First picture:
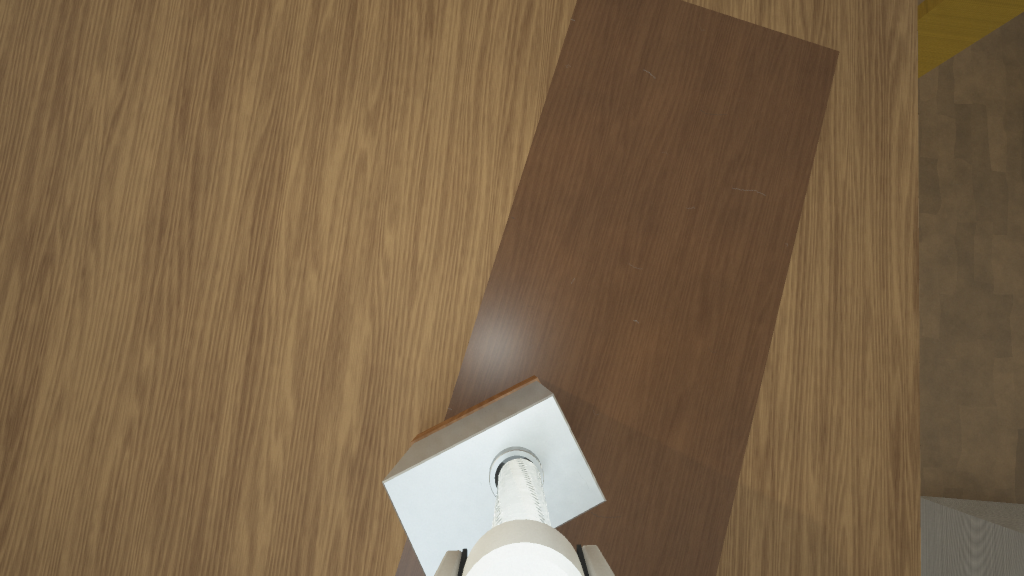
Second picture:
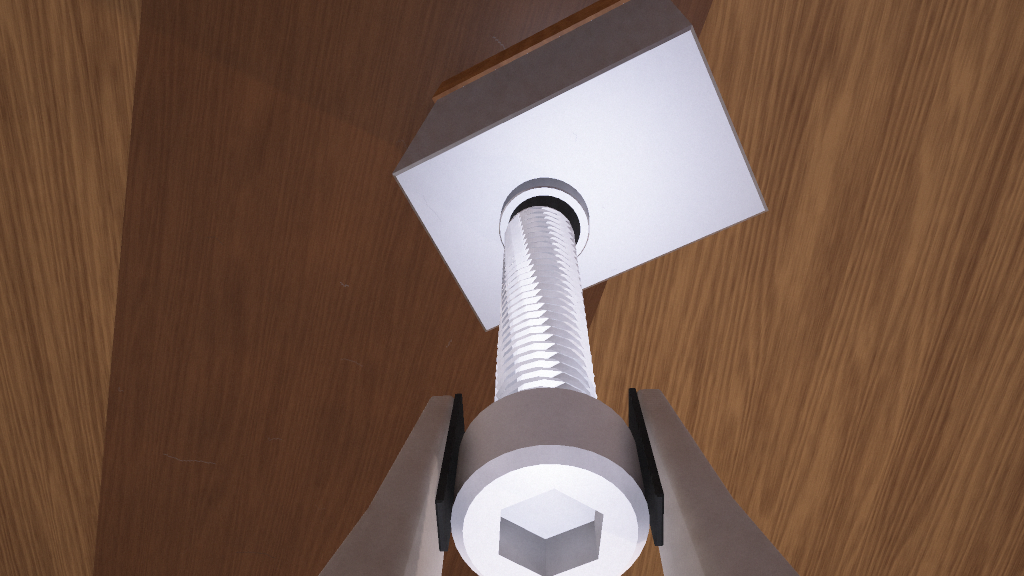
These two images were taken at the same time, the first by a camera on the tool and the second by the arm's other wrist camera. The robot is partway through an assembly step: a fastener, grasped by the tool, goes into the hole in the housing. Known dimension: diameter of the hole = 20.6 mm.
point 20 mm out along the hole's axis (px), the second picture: (542, 257)
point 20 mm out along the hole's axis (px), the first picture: (518, 490)
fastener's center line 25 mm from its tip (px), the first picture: (520, 495)
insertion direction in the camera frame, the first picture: [-0.05, 0.11, 0.99]
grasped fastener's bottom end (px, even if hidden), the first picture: (519, 479)
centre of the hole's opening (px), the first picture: (516, 478)
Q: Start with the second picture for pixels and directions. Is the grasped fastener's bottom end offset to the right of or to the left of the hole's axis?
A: left
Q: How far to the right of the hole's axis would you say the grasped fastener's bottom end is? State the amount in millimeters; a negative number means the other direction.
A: -1.2
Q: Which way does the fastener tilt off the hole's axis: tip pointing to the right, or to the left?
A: left
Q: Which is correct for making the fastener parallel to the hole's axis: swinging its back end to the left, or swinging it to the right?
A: left
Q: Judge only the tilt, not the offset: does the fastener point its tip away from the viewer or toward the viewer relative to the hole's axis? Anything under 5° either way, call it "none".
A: none
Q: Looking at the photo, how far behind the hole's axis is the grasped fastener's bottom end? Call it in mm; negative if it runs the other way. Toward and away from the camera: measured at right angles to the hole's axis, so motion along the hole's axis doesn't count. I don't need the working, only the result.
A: 0.6
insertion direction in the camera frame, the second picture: [0.06, -0.43, 0.90]
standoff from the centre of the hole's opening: 4.6 mm
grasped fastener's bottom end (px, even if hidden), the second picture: (539, 237)
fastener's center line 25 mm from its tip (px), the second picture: (540, 275)
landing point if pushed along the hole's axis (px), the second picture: (539, 231)
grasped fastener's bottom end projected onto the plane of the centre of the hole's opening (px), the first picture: (519, 477)
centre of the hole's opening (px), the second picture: (544, 229)
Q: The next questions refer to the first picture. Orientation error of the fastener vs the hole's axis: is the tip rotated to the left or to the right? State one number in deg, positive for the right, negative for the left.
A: 3
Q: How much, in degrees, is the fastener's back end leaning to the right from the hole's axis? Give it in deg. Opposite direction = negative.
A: -3
